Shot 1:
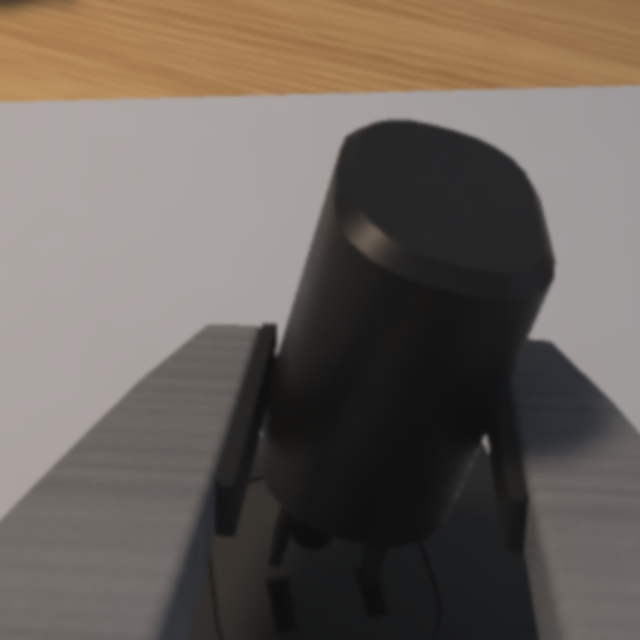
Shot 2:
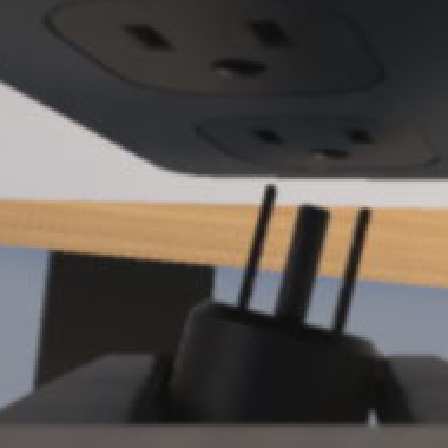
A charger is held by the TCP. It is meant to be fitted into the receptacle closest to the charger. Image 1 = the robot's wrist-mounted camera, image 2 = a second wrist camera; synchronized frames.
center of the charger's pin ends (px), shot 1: (324, 528)
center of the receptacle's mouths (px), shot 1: (320, 564)
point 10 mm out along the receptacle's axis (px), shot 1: (325, 517)
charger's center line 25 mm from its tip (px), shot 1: (373, 394)
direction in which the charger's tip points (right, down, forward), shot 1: [-0.27, 0.86, 0.43]
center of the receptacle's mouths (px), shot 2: (320, 145)
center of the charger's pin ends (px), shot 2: (317, 202)
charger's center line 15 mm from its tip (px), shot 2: (291, 310)
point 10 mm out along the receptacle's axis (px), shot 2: (316, 216)
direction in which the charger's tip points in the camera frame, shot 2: [0.24, -0.95, 0.20]
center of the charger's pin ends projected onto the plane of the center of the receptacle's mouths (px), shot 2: (320, 144)
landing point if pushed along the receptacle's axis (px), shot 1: (320, 566)
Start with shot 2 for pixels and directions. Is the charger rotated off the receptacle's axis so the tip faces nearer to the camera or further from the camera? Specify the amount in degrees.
3 deg nearer
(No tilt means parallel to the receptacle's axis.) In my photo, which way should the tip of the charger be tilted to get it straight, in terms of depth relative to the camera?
Away from the camera
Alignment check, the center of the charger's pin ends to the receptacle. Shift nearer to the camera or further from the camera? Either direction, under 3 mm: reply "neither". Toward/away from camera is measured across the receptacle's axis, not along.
neither
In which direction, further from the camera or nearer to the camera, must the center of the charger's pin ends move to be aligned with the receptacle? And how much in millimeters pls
0.4 mm further
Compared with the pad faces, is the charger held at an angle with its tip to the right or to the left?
right
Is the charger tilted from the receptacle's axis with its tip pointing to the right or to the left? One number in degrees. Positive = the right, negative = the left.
10
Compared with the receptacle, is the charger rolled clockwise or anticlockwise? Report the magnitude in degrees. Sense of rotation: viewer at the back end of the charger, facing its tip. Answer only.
16 deg clockwise
